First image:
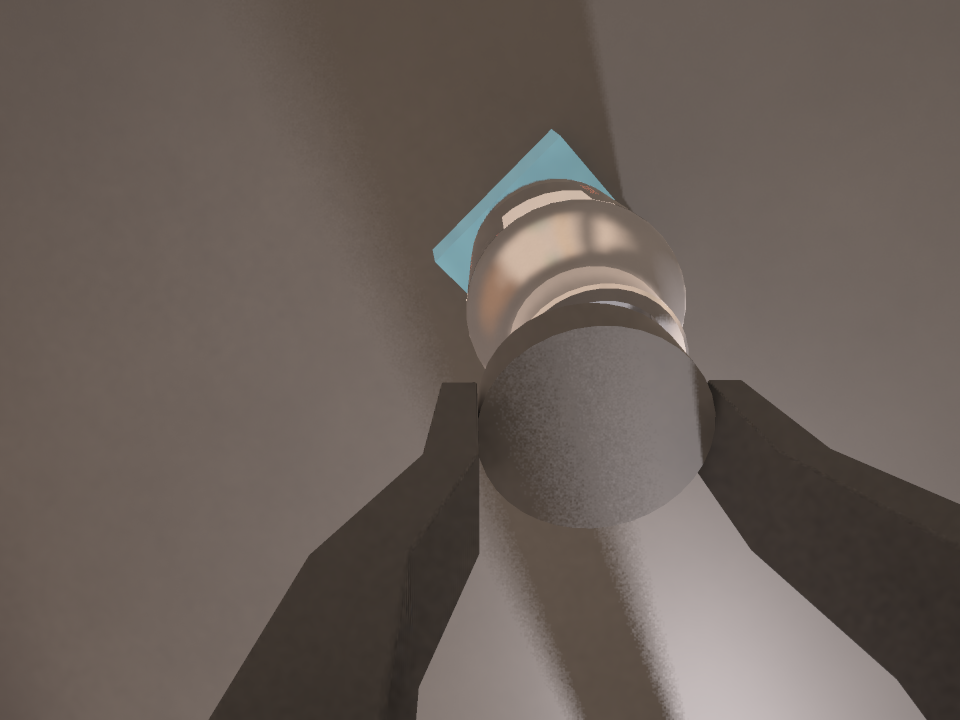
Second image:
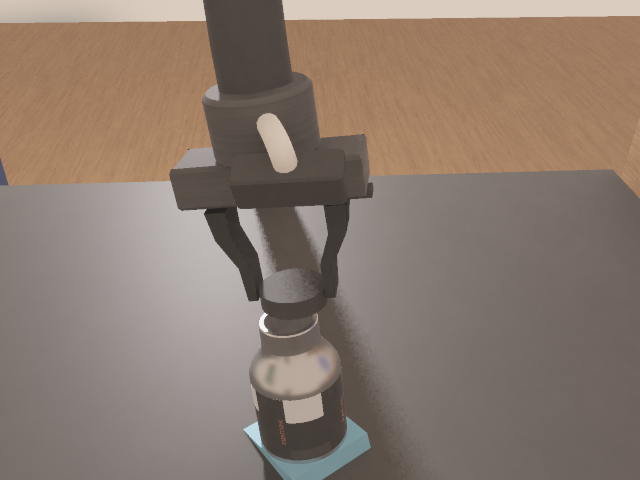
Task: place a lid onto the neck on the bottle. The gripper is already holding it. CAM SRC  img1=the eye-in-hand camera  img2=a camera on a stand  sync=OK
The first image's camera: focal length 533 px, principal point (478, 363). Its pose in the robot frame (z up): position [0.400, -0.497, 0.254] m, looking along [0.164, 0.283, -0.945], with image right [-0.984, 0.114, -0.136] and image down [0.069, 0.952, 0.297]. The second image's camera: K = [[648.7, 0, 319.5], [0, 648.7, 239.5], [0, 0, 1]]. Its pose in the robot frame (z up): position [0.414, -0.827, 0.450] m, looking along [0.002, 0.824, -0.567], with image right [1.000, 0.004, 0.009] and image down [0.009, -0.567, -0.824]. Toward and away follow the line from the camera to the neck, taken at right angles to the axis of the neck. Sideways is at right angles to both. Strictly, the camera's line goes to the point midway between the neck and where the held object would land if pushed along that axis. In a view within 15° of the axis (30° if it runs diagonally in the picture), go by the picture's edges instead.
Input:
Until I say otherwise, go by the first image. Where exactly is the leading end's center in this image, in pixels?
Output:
(583, 403)
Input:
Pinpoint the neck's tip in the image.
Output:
(600, 369)
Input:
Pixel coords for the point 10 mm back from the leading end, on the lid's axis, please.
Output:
(591, 425)
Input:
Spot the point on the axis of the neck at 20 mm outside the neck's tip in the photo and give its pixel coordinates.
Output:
(617, 407)
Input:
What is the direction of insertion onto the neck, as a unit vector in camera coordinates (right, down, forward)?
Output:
[0.01, -0.42, 0.91]
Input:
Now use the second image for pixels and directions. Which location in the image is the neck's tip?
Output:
(288, 319)
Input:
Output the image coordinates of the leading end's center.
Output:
(294, 301)
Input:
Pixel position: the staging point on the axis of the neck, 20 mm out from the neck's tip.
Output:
(284, 297)
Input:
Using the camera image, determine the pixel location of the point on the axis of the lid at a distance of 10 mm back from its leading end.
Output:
(293, 290)
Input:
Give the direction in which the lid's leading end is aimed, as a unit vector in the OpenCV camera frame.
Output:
[0.10, 0.89, 0.44]
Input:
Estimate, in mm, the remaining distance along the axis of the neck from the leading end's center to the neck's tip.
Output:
14.9 mm
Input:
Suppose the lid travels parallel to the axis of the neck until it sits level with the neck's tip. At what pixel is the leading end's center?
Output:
(297, 317)
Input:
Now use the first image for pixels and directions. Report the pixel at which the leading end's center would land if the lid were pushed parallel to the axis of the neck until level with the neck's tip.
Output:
(574, 376)
